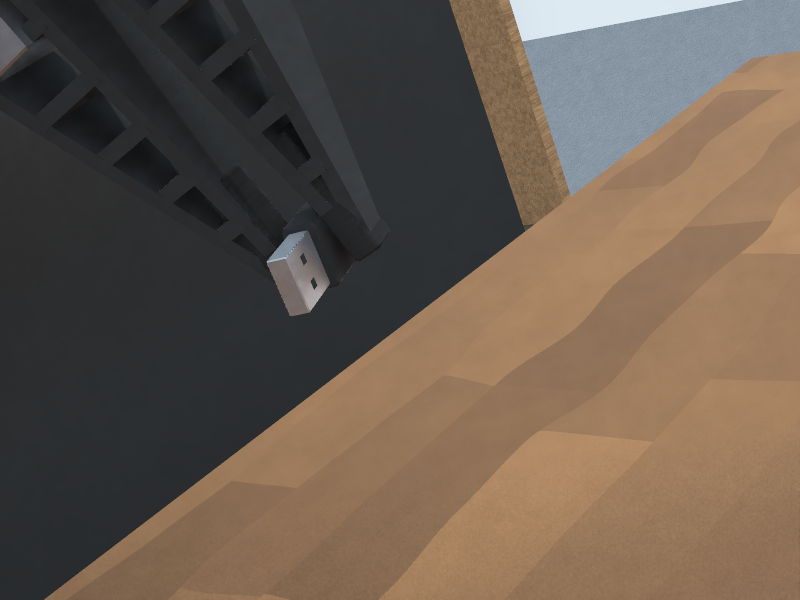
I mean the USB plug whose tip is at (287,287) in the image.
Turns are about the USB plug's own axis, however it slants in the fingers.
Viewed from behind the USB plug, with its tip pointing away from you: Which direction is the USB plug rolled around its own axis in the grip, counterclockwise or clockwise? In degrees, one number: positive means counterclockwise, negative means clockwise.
20
